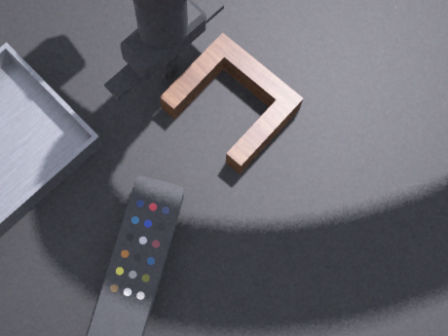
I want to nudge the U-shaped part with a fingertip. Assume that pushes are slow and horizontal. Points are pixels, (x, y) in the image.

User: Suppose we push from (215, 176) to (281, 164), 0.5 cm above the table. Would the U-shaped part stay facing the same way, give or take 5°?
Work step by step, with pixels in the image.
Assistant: In the image, it goes mostly right.
The center of mass is at (237, 96).
The push's line passes below the center of mass.
Pushing right, below the center of mass, turns it counterclockwise.
Answer: No
